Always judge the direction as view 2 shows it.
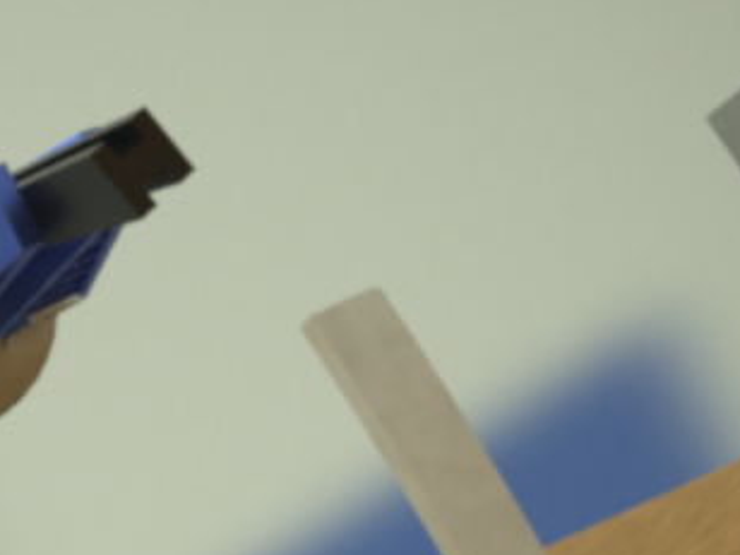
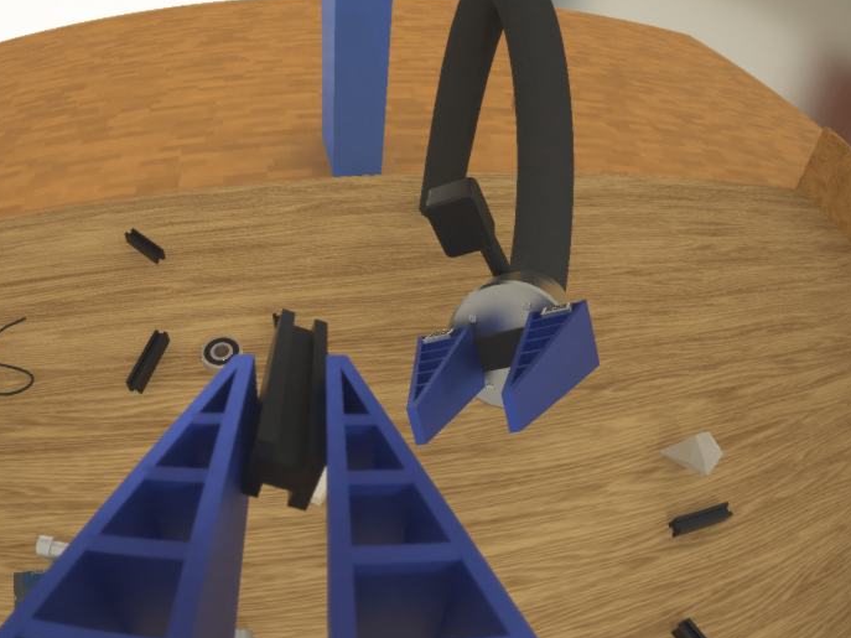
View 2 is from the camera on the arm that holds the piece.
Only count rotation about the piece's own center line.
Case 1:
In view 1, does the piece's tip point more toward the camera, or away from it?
Toward
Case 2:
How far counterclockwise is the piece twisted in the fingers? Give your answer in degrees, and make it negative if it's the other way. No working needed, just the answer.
-19
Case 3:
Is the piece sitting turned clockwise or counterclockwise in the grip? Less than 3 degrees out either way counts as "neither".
Clockwise
